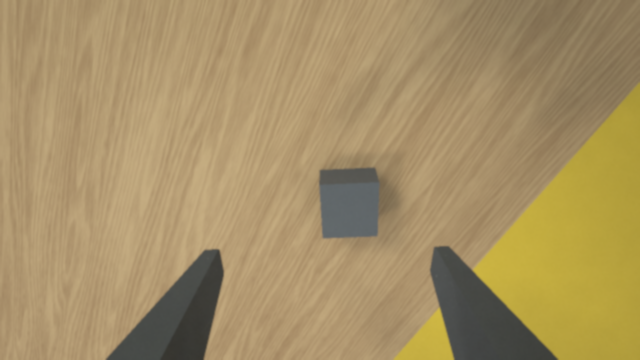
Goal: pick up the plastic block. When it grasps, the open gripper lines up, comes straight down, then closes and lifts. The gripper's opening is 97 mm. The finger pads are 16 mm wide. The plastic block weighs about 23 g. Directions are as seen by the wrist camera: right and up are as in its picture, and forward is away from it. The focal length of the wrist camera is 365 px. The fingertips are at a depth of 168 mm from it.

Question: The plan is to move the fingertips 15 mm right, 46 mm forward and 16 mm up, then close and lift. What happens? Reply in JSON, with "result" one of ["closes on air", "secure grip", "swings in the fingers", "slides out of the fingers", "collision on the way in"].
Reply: {"result": "closes on air"}

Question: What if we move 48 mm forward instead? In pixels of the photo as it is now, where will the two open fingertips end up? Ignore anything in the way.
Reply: (243, 243) and (407, 240)

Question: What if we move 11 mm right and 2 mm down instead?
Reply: (245, 266) and (455, 263)

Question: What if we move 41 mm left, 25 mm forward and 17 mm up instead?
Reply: (156, 218) and (339, 216)

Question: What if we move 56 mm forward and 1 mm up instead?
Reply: (246, 239) and (403, 237)

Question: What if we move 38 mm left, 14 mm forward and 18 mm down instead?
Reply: (154, 290) and (347, 287)

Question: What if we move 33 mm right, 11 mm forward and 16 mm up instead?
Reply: (295, 223) and (492, 220)

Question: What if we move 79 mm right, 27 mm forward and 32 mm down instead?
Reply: (382, 308) and (564, 307)

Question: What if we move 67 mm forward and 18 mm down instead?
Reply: (249, 266) and (400, 264)
